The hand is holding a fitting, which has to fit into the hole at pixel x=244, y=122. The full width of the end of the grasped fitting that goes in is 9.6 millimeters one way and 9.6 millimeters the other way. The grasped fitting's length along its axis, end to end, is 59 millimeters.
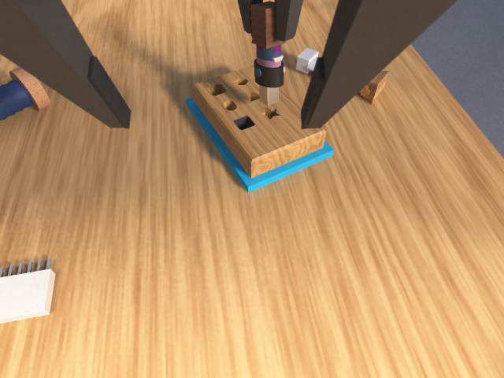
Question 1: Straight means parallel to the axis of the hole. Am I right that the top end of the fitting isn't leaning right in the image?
Yes
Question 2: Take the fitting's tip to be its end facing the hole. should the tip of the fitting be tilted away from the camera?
yes
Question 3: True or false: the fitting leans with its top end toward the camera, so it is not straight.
False
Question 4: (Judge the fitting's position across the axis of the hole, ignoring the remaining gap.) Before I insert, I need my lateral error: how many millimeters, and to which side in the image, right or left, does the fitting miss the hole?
17 mm, right
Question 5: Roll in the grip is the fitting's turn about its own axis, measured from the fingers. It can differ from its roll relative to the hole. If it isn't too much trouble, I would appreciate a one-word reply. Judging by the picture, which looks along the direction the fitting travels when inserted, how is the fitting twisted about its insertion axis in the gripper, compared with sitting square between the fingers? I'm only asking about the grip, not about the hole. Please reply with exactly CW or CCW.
CW
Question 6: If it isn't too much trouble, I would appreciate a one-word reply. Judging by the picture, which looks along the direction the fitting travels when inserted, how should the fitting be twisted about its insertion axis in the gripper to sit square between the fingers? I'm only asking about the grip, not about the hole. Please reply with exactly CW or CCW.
CCW
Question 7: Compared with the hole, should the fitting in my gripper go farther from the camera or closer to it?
It should go closer to the camera.
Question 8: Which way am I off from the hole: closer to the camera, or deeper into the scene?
Deeper into the scene.
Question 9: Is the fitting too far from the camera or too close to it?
Too far from the camera, by 8 mm.
